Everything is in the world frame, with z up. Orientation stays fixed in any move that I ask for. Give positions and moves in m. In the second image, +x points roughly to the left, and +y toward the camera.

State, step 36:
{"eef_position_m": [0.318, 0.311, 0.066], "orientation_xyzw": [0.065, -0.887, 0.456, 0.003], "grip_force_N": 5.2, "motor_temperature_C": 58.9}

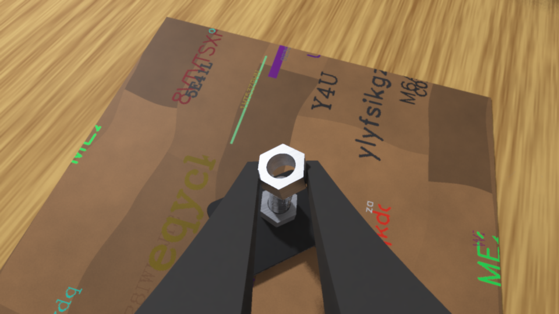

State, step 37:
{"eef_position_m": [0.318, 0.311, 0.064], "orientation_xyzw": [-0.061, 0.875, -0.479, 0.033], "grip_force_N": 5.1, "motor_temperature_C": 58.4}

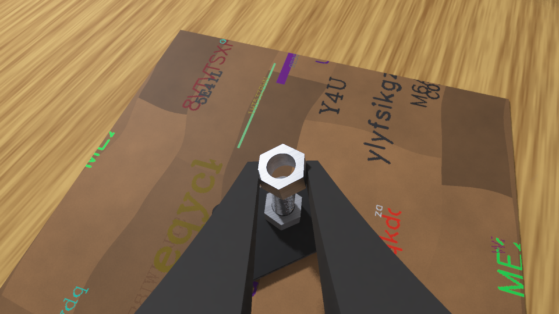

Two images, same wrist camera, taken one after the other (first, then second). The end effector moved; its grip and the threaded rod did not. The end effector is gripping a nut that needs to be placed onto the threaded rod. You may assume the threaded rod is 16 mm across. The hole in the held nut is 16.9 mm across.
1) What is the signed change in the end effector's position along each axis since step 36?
[0.000, 0.000, -0.002]
